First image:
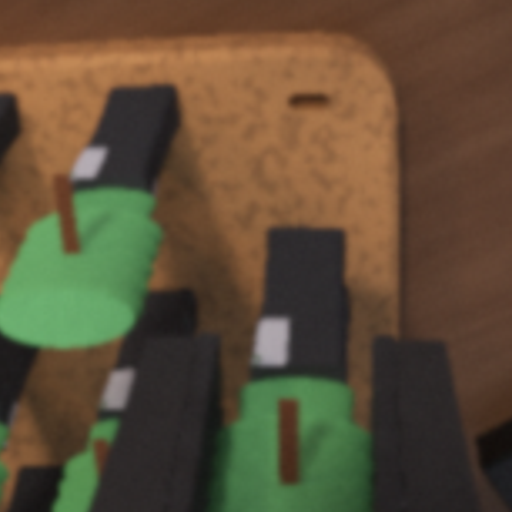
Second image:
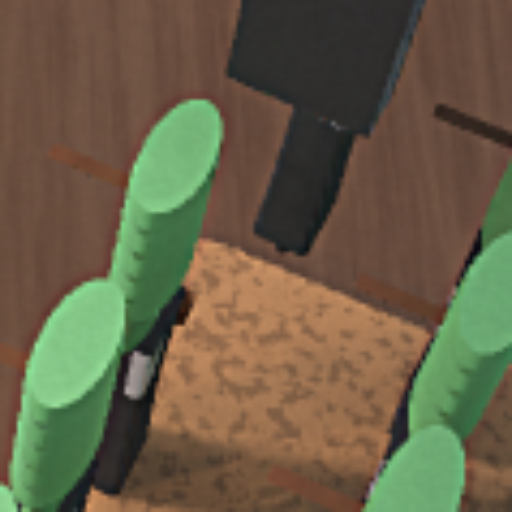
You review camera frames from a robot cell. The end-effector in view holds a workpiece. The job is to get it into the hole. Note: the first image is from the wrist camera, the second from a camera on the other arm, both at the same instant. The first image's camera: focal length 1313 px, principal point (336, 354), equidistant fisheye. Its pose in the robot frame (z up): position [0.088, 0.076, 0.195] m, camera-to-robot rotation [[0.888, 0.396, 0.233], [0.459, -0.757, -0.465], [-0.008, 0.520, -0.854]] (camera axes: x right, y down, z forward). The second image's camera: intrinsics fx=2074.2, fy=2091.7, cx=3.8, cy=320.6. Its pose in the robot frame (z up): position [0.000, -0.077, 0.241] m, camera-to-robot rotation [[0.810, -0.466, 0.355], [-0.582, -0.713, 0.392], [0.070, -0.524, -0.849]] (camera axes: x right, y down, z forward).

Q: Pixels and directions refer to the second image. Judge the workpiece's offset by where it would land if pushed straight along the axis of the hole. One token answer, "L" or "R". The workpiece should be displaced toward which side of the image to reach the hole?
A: L
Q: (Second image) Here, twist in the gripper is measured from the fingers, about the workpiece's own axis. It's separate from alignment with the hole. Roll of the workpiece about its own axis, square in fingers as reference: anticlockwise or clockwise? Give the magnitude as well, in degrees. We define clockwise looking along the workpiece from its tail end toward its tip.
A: 0 degrees
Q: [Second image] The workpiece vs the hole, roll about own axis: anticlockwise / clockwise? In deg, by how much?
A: 2 degrees clockwise
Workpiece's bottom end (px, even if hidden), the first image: (307, 232)
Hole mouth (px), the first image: (308, 101)
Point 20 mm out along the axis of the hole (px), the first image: (304, 155)
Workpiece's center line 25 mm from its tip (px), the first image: (301, 328)
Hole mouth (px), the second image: (181, 307)
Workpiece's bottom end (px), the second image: (286, 240)
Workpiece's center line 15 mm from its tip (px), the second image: (311, 165)
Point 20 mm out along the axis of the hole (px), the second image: (205, 218)
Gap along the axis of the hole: 22.5 mm
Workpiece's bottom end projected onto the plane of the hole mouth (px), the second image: (253, 339)
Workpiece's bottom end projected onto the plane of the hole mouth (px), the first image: (311, 165)
